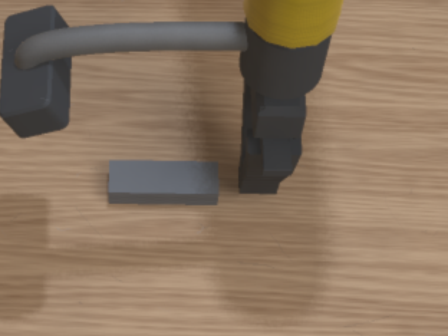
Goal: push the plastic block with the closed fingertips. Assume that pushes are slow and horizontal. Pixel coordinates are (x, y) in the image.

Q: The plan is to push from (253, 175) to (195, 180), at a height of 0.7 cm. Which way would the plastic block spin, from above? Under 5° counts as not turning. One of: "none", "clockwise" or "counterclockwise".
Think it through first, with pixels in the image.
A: In the image, it goes mostly left.
The center of mass is at (163, 182).
The push's line passes through the center of mass.
Pushing left, through the center of mass, slides it with almost no turn.
Answer: none
